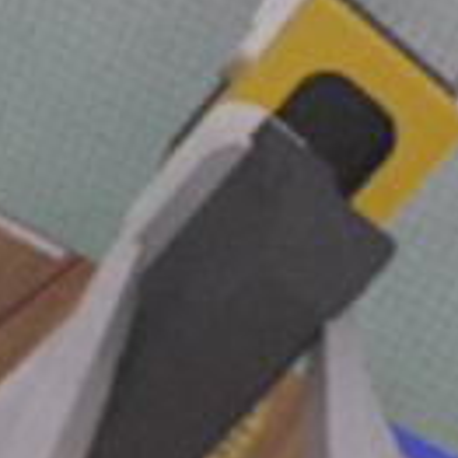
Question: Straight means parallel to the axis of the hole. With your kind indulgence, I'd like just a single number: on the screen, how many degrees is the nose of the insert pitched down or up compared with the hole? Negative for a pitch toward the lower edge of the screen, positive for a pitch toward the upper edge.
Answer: +5°
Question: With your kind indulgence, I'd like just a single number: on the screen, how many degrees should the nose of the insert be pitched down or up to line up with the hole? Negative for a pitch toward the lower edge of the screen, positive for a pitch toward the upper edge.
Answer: -5°
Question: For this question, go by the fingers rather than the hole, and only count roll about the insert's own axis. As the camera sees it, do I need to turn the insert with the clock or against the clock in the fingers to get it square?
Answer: against
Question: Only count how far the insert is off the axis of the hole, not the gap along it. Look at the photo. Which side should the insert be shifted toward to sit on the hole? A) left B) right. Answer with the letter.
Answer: B
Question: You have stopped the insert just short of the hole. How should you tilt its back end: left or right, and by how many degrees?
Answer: Left, 2°
